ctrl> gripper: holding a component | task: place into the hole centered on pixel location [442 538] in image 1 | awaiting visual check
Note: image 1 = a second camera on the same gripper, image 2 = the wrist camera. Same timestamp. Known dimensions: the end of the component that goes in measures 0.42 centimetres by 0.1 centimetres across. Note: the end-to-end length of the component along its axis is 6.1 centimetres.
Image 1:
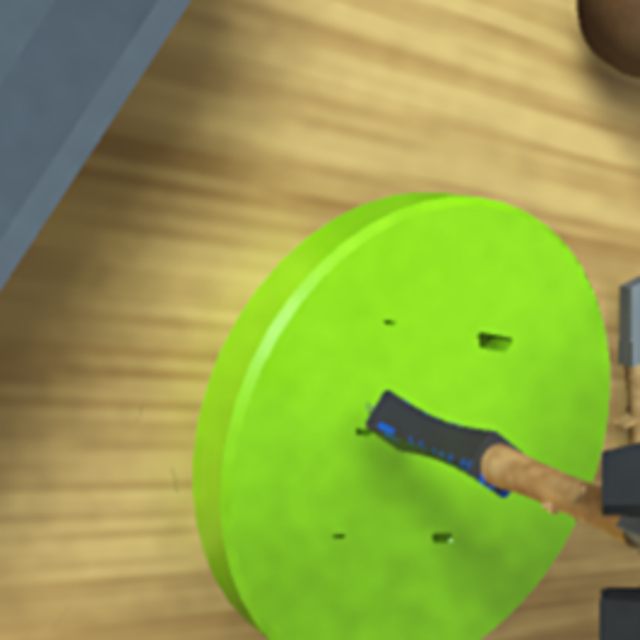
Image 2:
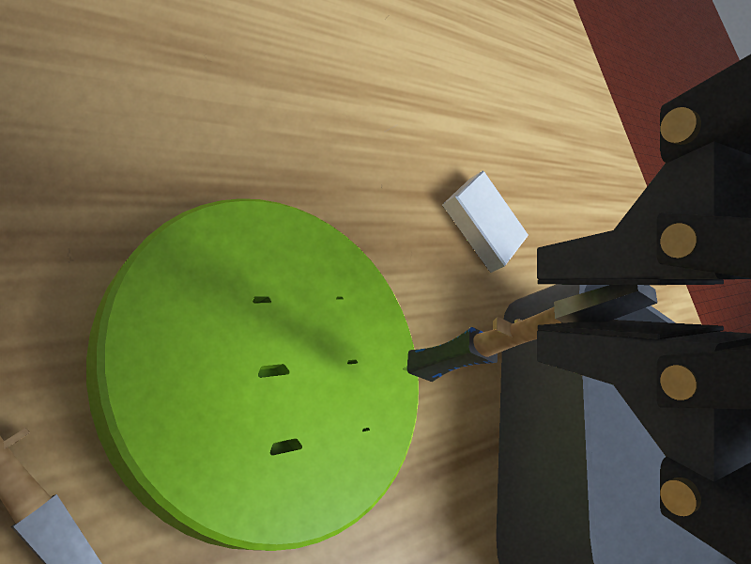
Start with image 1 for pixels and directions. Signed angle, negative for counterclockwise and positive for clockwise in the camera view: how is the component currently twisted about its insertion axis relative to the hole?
22.3°

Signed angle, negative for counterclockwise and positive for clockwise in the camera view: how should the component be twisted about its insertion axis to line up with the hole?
-22.3°

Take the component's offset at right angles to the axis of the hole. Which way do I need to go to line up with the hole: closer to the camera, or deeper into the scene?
Deeper into the scene.

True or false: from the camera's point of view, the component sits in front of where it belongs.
True

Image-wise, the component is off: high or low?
High

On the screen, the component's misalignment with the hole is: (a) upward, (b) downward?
(a) upward

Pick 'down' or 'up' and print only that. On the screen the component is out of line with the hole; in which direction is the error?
up
